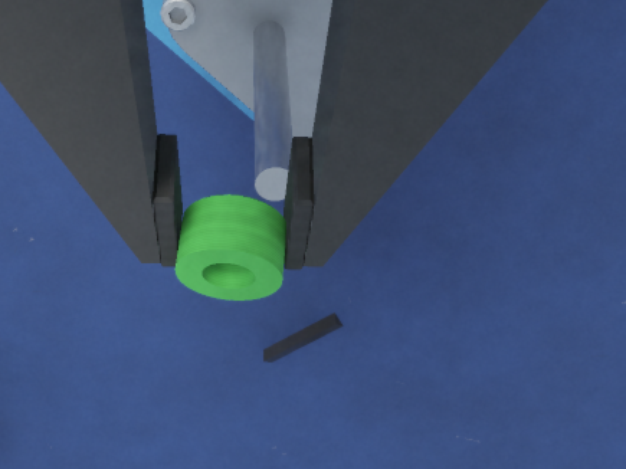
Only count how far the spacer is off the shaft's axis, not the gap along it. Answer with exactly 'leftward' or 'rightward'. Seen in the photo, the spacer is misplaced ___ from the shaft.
leftward
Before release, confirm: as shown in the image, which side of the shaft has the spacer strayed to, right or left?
Left
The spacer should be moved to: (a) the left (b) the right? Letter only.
b
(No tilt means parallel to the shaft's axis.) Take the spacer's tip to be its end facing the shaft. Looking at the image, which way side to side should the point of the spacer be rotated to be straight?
Left
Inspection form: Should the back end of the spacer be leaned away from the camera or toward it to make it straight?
The back end should be leaned 20° toward the camera.
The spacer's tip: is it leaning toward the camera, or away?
toward
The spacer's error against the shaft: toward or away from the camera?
Toward
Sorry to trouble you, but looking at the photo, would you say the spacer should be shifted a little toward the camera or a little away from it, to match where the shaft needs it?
away
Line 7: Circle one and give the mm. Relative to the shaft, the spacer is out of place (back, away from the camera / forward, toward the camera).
Forward, toward the camera, 6 mm
